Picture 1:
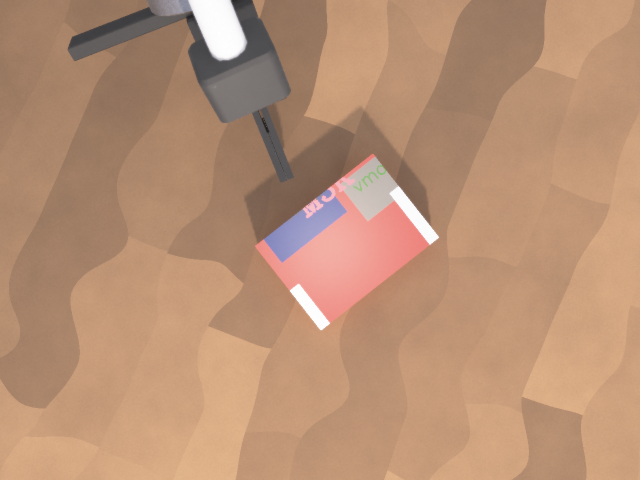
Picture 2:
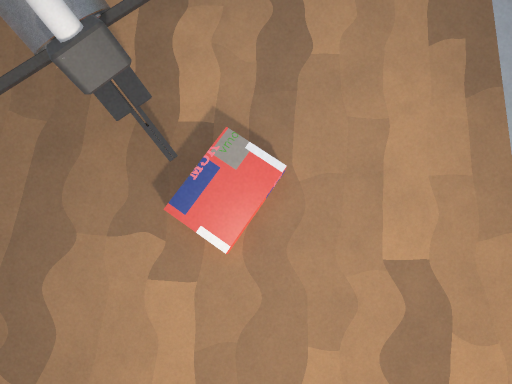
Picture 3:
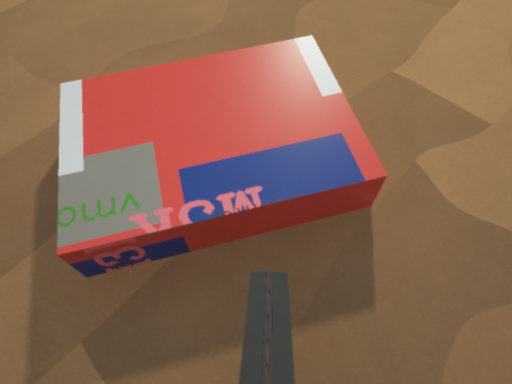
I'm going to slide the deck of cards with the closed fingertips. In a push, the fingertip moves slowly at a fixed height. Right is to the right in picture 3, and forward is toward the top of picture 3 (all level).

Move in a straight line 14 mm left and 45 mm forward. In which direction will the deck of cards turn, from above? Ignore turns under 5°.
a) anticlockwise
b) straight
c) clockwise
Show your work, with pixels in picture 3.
The push goes from (268, 305) to (216, 147).
In picture 3, it goes mostly up.
The center of mass is at (211, 143). Projected to the push's height, it's at (210, 135).
The push's line passes through the center of mass.
Pushing up, through the center of mass, slides it with almost no turn.
Answer: b

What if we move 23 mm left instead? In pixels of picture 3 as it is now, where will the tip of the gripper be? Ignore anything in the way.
(166, 306)

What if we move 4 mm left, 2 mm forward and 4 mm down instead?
(250, 300)

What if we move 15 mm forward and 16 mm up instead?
(267, 213)

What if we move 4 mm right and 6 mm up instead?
(287, 298)
